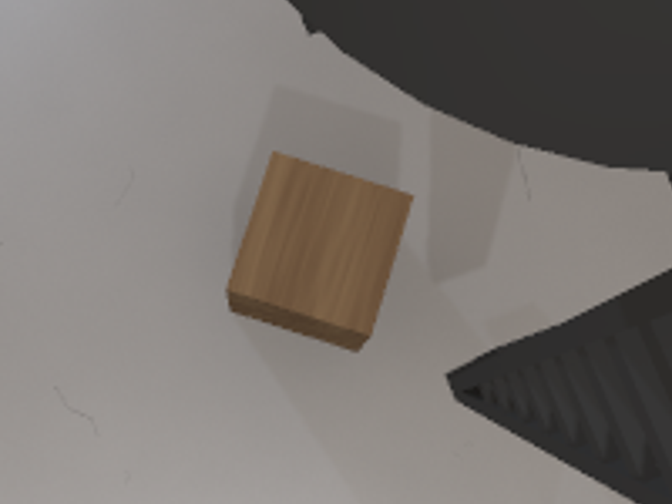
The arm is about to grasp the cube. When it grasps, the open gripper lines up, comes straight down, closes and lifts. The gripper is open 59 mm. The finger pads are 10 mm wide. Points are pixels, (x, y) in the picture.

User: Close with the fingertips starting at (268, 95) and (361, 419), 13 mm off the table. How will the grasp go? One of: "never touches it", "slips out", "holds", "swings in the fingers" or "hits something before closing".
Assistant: holds
